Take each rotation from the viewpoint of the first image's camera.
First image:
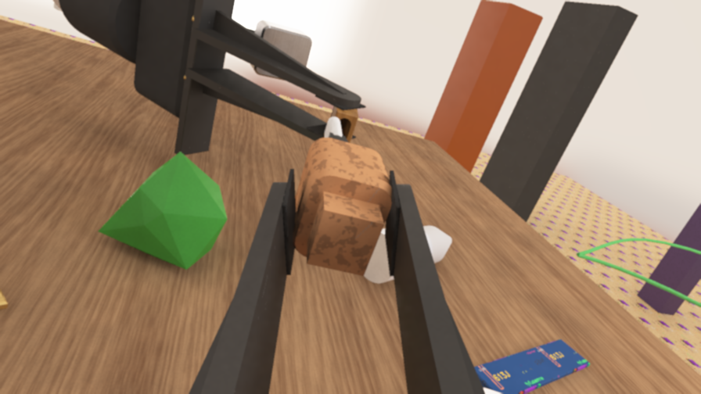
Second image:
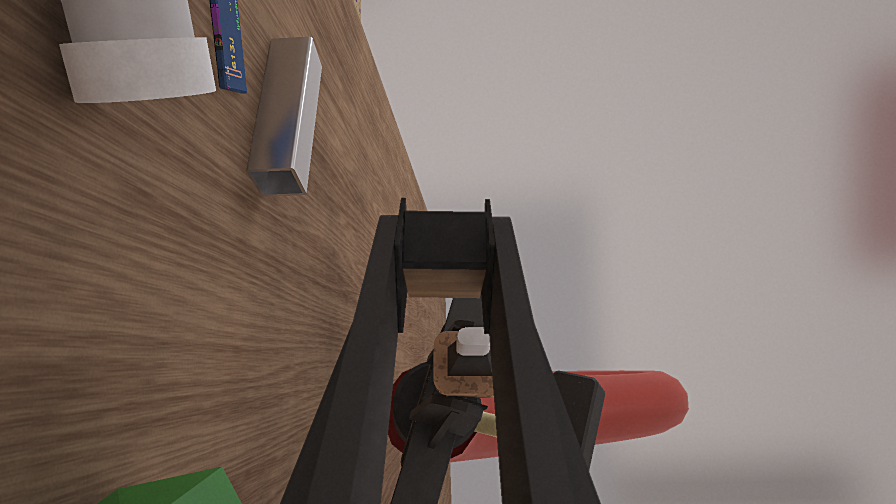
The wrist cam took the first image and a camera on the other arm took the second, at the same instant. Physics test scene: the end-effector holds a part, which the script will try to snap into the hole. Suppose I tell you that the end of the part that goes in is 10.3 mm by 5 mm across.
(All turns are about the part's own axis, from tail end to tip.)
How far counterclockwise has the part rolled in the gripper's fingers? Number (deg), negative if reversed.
-16
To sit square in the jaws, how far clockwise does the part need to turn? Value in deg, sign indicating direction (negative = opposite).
-16
